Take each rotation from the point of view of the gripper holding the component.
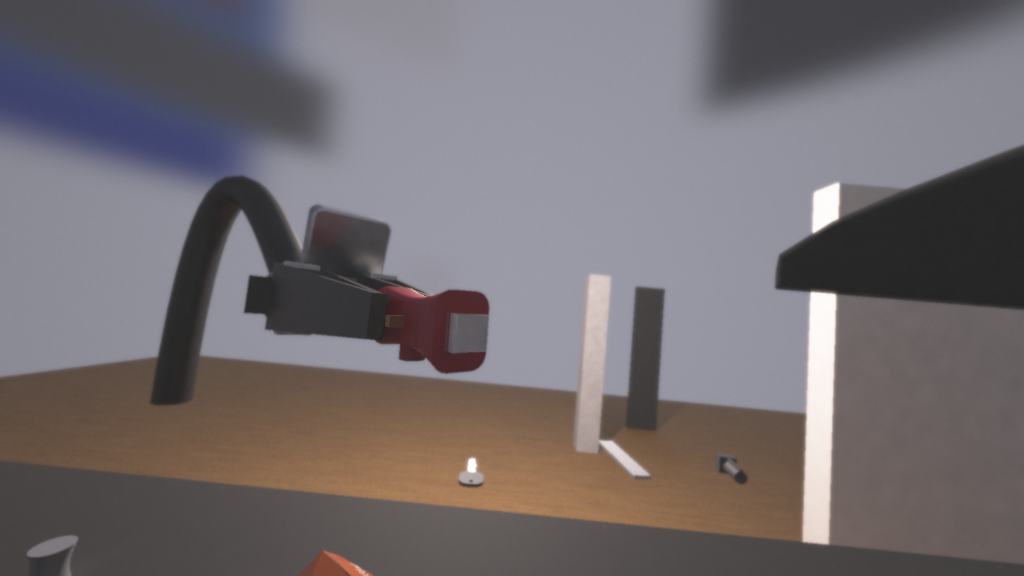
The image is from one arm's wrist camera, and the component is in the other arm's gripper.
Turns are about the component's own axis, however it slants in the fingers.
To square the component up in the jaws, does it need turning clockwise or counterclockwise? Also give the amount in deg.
counterclockwise, 2 deg
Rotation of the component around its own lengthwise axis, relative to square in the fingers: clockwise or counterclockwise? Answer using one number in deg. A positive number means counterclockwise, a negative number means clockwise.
-2
